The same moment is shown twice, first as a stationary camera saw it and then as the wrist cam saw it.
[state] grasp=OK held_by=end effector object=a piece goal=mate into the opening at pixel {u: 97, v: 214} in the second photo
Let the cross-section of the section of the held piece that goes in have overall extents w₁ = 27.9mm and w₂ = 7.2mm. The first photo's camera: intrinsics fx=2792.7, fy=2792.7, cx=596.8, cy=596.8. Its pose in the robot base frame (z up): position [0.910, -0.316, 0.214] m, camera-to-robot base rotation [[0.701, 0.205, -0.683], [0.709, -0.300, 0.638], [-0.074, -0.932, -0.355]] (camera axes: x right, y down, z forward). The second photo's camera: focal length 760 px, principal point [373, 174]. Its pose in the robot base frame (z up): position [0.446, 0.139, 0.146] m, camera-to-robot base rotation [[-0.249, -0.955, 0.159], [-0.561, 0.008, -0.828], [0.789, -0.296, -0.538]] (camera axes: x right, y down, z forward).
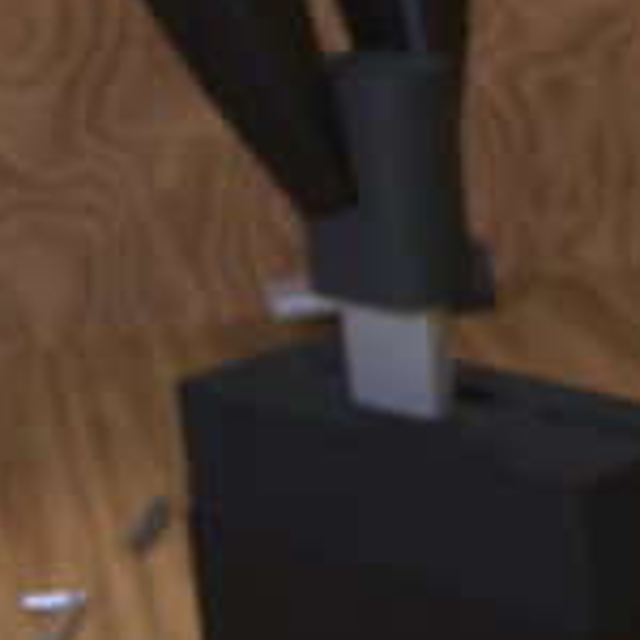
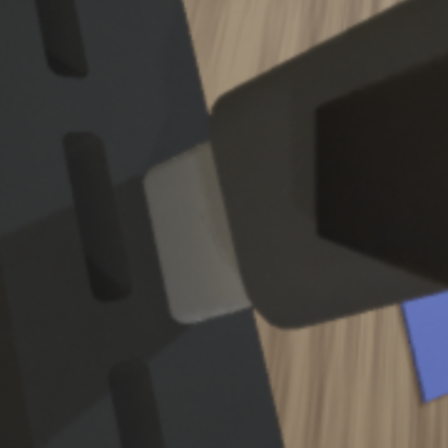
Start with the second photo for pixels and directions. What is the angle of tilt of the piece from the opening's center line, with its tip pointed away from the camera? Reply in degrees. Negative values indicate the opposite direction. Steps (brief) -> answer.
If it were straight, the piece would be seen about 42° from end-on
It's seen about 42° from end-on
Its rear end leans 42 - 42 = 0°
So: 0

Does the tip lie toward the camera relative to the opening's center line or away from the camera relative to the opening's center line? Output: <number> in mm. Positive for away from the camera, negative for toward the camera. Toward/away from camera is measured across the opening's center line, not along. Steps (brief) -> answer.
The second photo: tip at [172, 245], opening at [97, 214]
The first photo: tip at [403, 406], opening at [471, 395]
Let g be the gap along the axis, d the offset away from the second photo's camera, and s the offset downward in the second photo
s ≈ 9.6 mm
In the second photo it looks 8.9 mm out along the axis: 0.61 g + 0.79 d - 0.05 s = 8.9
In the first photo it looks -1.0 mm out along the axis: 0.96 g - 0.23 d + 0.16 s = -1.0
Solving: g = 0.2 mm, d = 11.7 mm
So: 11.7

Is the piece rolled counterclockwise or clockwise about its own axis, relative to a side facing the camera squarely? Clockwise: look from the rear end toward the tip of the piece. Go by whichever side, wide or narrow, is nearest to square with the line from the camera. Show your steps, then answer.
Across its tip, its midline runs from [157, 173] to [188, 319]
Square to the camera, that would run from [145, 174] to [199, 315]
So it's rolled about 11° clockwise
So: Clockwise

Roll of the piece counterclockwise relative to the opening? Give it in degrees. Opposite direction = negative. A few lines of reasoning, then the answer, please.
Across its tip, its midline runs from [157, 173] to [188, 319]
Matched to the opening, that would run from [157, 173] to [188, 319]
So it's rolled about 0°
So: 0
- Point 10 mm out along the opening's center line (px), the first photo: [466, 350]
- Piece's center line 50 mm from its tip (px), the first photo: [379, 176]
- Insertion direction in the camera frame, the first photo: [0.07, 0.93, 0.36]
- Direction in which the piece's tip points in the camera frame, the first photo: [0.07, 0.93, 0.36]
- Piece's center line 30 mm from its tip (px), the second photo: [298, 197]
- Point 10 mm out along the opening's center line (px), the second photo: [136, 197]
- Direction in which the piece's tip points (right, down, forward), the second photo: [-0.79, 0.30, 0.54]
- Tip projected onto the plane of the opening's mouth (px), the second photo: [172, 245]
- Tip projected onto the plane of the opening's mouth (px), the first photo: [403, 406]

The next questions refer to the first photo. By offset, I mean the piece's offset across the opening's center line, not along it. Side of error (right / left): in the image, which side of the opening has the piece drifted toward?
Left
